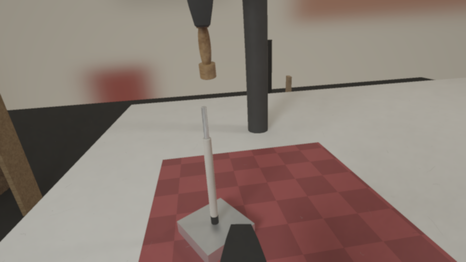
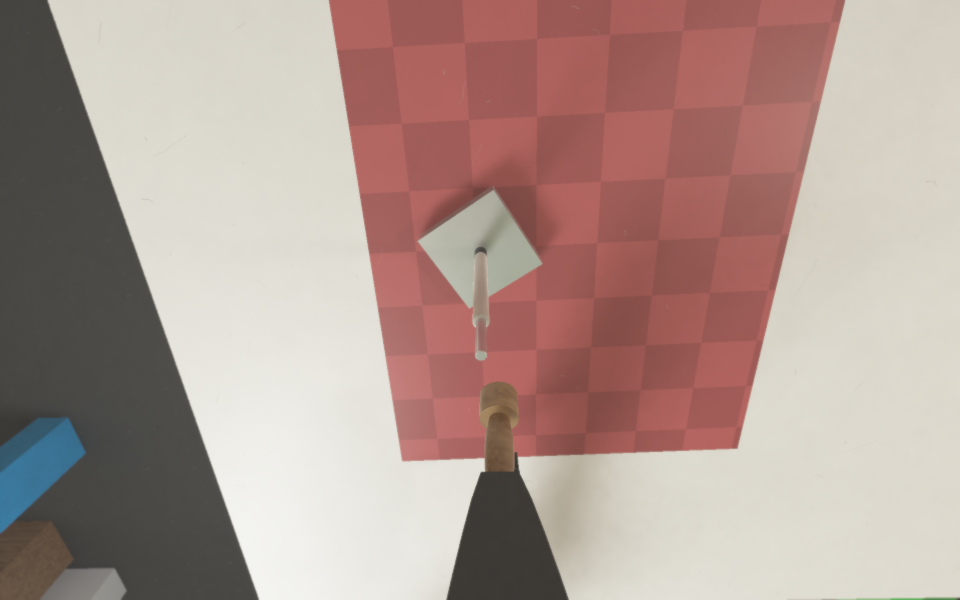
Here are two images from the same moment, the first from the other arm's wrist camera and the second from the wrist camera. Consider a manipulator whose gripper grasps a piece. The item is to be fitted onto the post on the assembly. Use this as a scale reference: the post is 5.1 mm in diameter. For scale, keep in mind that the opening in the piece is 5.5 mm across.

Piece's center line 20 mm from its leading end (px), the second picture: [499, 437]
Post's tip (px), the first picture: [203, 106]
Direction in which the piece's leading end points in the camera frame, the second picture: [0.03, -0.58, 0.81]
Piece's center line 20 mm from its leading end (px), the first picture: [205, 54]
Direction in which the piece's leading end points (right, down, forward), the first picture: [0.06, 0.84, 0.53]

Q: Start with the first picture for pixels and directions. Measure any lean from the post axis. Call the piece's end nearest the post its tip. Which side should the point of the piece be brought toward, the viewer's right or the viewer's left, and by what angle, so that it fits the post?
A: The viewer's left, 2°

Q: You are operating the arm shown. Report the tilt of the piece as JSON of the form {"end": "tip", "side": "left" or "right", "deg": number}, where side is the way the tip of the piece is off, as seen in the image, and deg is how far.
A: {"end": "tip", "side": "right", "deg": 2}

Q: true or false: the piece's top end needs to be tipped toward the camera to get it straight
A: false

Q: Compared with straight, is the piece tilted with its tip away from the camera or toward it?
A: It's tilted with its tip away from the camera.
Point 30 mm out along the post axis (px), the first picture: [200, 73]
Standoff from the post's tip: 26.8 mm
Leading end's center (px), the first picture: [208, 77]
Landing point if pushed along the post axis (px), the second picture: [496, 357]
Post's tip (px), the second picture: [481, 356]
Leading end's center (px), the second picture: [498, 394]
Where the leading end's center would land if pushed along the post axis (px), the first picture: [210, 106]
